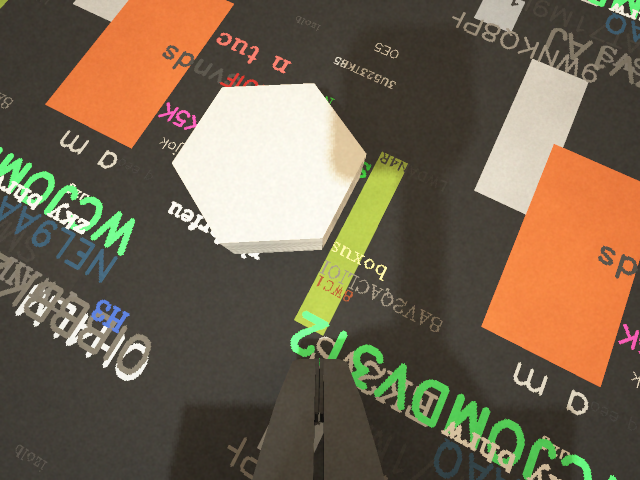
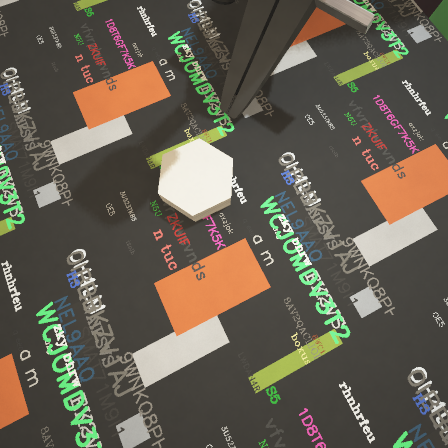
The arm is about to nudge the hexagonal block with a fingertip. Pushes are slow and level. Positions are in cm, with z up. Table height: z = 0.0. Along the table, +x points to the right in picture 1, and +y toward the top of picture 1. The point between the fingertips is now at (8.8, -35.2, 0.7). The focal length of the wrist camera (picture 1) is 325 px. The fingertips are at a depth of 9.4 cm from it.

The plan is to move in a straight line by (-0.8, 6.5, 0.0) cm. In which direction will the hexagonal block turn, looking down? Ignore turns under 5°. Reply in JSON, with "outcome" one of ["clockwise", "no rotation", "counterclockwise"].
{"outcome": "counterclockwise"}
